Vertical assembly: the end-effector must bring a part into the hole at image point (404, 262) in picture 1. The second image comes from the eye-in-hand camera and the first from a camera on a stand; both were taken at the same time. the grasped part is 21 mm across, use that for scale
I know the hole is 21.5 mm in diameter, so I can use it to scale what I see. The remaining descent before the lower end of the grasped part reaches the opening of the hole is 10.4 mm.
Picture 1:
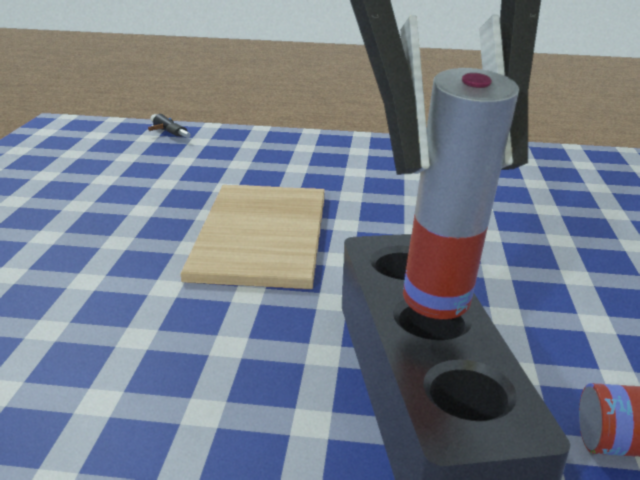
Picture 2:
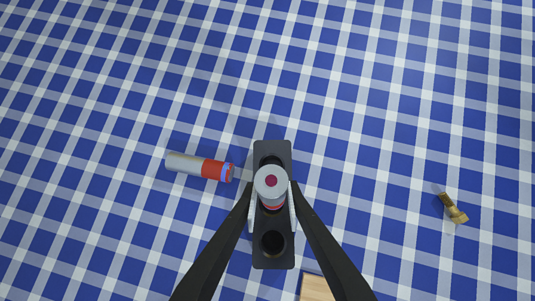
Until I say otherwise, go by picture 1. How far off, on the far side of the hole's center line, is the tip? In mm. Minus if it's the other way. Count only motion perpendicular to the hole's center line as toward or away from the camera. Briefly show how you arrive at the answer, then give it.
Tip at (436, 296), hole at (404, 262)
Gap along the axis ≈ 10.4 mm
Pushed straight in, it lands at (433, 324)
Its miss has a component of 58.0 px closer to the camera
Scale that way ≈ 1.55 px/mm
Offset = 58.0 / 1.55 = 37.4 mm
Answer: -37.4

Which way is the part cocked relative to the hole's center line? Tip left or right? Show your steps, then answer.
Tip at (436, 296)
50 mm back along its center line: (463, 153)
If it were straight, that would be at (456, 144)
The difference has a component of 7.3 px right
At about 3.76 px/mm, that's 7.3 / 3.76 = 1.9 mm
Its tail end leans asin(1.9 / 50) = 2° that way, so its tip points left
Answer: Left

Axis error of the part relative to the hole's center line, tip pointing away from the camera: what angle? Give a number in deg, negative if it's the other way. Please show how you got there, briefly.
If it were straight, the part would be seen about 58° from end-on
It's seen about 51° from end-on
Its tail end leans 58 - 51 = 7° closer to the camera, so its tip points farther from the camera
Answer: 7

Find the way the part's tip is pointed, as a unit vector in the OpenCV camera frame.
[-0.04, 0.81, 0.58]

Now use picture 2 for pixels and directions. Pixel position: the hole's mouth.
(272, 242)

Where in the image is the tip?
(273, 198)

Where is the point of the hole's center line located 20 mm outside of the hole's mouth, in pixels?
(272, 247)

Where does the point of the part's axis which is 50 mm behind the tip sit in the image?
(271, 187)

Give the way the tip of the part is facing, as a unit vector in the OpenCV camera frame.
[0.04, 0.35, 0.94]

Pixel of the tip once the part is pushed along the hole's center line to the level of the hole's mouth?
(273, 198)
